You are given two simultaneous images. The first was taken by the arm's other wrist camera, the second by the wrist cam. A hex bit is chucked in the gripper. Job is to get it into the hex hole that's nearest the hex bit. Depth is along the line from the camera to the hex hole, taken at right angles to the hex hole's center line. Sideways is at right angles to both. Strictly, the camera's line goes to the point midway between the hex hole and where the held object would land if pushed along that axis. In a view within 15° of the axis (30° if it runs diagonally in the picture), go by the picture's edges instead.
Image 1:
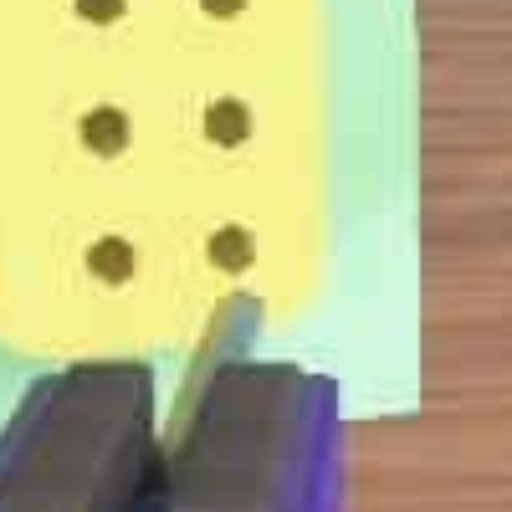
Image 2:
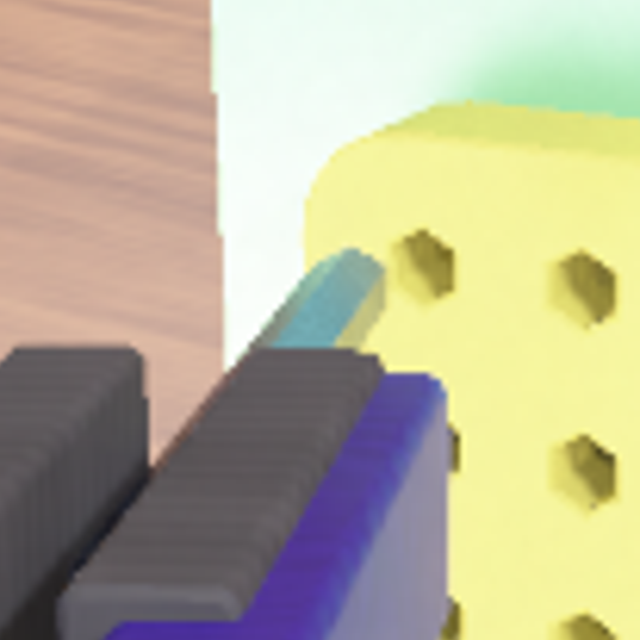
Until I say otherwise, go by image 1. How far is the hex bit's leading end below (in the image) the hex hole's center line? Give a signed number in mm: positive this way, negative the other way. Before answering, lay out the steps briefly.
Tip at (241, 311), hex hole at (233, 251)
Gap along the axis ≈ 15.8 mm
Pushed straight in, it lands at (213, 281)
Its miss has a component of 28.6 px toward the bottom of the picture
Scale that way ≈ 7.26 px/mm
Offset = 28.6 / 7.26 = 3.9 mm
=> 3.9
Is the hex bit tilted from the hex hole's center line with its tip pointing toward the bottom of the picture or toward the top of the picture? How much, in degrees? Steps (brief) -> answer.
Tip at (241, 311)
10 mm back along its center line: (231, 338)
If it were straight, that would be at (261, 333)
The difference has a component of 3.4 px toward the bottom of the picture
At about 8.0 px/mm, that's 3.4 / 8.0 = 0.4 mm
Its tail end leans asin(0.4 / 10) = 2° that way, so its tip points toward the top of the picture
=> up, 2°
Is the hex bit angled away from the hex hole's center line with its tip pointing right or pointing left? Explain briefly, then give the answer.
Tip at (241, 311)
10 mm back along its center line: (231, 338)
If it were straight, that would be at (261, 333)
The difference has a component of 28.8 px left
At about 8.16 px/mm, that's 28.8 / 8.16 = 3.5 mm
Its tail end leans asin(3.5 / 10) = 20° that way, so its tip points right
=> right
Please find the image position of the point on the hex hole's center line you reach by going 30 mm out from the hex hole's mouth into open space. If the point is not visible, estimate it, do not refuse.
(293, 308)
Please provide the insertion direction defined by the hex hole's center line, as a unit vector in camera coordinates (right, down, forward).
[-0.35, -0.18, 0.92]
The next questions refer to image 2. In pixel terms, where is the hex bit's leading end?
(352, 283)
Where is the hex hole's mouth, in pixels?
(421, 268)
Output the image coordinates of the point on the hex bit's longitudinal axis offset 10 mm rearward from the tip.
(325, 320)
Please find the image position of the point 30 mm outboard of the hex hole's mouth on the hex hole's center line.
(222, 382)
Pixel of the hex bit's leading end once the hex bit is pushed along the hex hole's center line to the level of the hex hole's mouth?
(448, 230)
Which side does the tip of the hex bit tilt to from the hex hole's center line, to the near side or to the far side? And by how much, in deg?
far side, 19°
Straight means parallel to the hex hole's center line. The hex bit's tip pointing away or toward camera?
away
